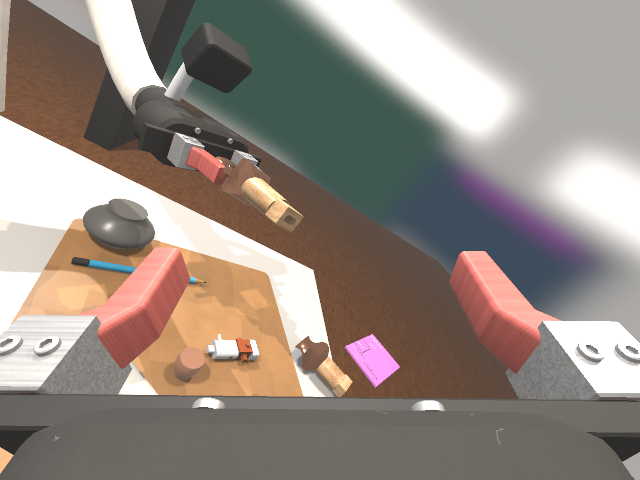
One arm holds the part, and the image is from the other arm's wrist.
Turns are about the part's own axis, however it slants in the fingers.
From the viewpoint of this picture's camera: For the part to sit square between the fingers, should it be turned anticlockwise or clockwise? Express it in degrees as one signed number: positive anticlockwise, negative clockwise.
18
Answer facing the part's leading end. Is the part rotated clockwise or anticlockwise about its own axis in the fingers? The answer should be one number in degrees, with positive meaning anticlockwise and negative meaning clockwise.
-18
